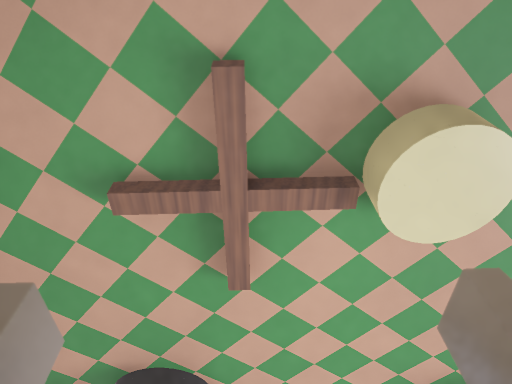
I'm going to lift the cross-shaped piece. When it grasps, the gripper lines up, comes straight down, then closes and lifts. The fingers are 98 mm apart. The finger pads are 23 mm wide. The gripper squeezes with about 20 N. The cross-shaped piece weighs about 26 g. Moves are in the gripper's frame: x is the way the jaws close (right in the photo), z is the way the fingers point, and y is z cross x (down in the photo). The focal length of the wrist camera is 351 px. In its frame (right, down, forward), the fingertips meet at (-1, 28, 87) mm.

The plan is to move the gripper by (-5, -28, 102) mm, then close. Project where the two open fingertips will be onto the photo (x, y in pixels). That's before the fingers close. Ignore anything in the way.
(123, 79) and (344, 75)

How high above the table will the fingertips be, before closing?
8 mm

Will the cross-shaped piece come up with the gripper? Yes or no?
Yes
